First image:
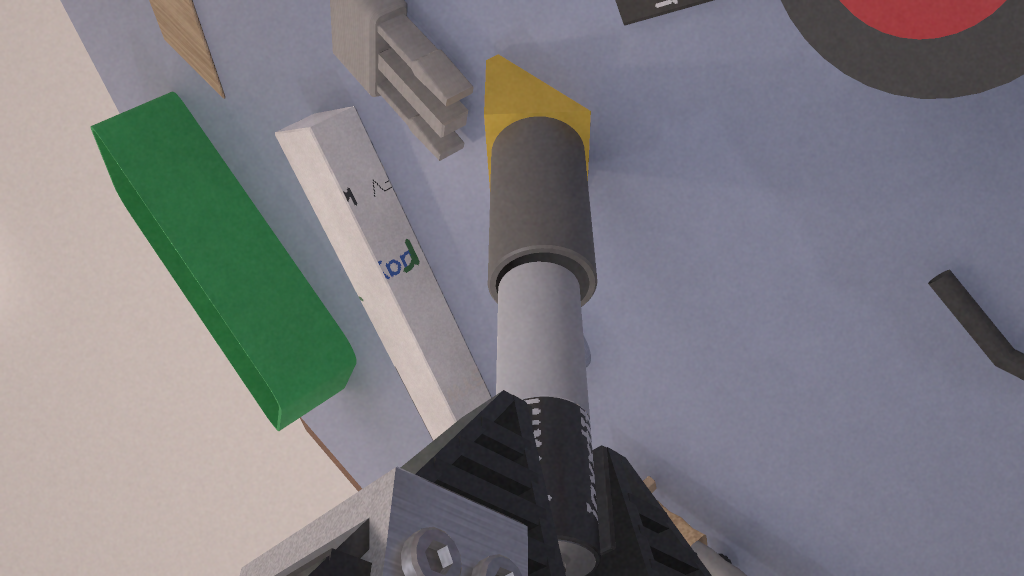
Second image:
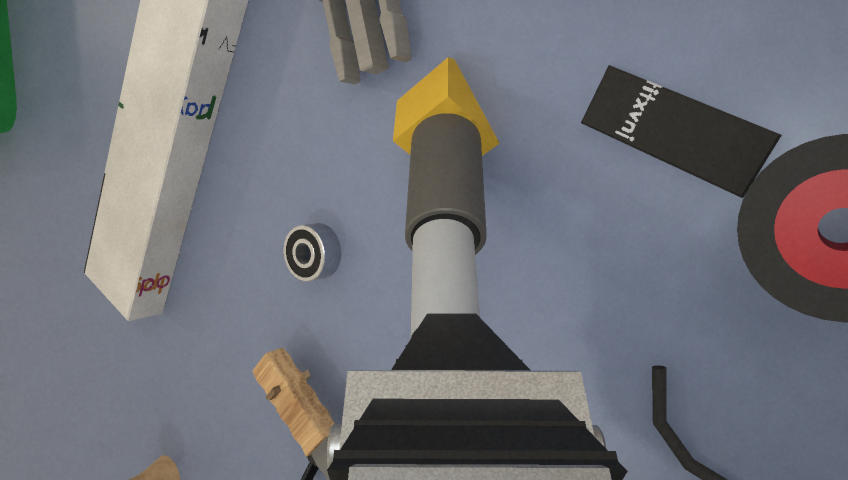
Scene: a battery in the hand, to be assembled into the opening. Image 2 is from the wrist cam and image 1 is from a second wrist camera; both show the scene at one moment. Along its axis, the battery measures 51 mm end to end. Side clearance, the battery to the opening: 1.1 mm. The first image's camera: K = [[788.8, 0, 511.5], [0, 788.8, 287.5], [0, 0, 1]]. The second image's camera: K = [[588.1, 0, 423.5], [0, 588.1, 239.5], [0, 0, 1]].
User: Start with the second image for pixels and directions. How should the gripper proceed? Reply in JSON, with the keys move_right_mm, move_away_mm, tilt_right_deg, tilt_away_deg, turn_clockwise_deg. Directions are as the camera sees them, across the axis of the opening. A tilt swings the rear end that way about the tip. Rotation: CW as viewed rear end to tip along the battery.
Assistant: {"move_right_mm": 0.6, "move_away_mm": 0.4, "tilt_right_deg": -2, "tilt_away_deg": 2, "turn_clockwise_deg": 0}
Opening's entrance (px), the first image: (542, 285)
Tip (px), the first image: (538, 289)
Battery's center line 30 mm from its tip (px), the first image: (543, 434)
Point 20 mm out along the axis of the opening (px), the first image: (545, 378)
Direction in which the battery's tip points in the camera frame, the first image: [0.00, -0.72, 0.70]
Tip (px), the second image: (443, 239)
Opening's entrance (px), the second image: (445, 238)
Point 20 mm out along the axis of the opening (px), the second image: (445, 307)
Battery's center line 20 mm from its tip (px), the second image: (445, 307)
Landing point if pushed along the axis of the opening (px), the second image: (443, 237)
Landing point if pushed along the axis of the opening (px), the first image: (538, 286)
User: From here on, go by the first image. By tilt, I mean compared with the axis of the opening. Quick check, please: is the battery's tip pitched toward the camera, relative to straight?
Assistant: No
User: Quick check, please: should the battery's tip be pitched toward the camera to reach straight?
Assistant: Yes
